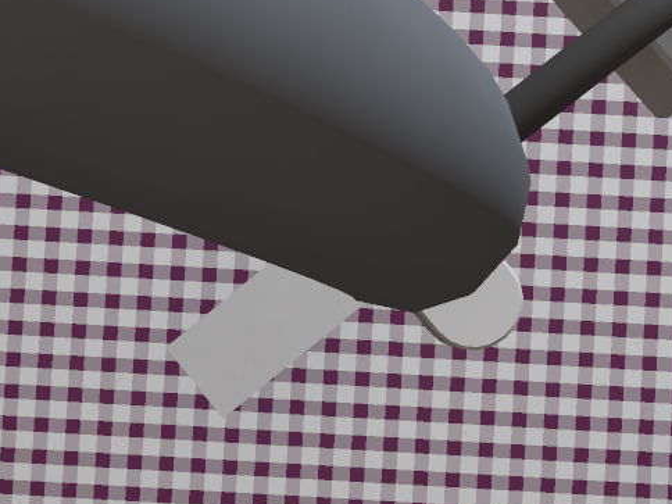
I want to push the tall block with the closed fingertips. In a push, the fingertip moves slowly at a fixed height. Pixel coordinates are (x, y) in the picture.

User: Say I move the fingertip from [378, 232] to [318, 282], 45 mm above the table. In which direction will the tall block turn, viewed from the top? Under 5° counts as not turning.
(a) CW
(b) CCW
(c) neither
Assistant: c
